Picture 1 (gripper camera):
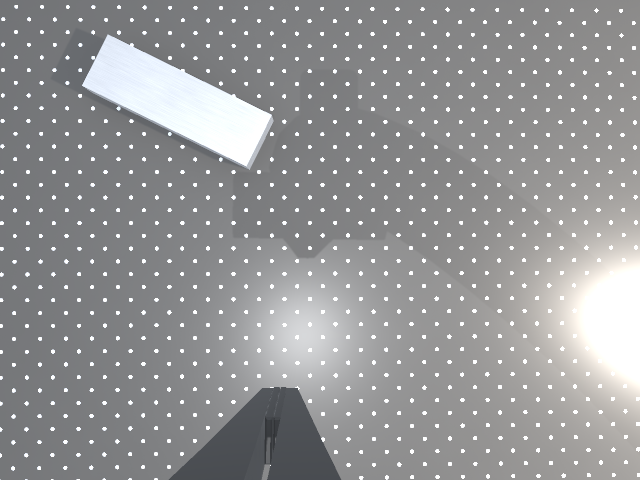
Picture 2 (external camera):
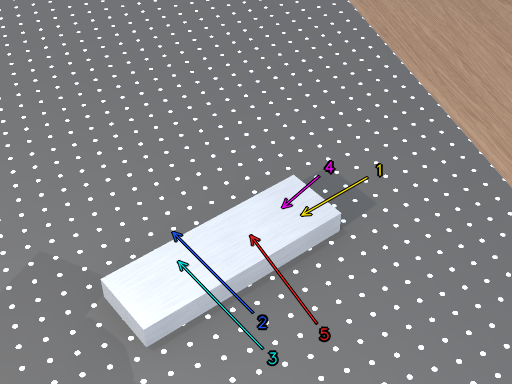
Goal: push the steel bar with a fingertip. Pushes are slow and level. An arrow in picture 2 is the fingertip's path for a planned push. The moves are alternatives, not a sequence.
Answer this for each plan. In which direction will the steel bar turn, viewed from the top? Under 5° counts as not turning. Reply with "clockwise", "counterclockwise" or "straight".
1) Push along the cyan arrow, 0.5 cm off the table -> clockwise
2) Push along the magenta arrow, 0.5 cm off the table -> straight
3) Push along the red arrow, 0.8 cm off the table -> counterclockwise
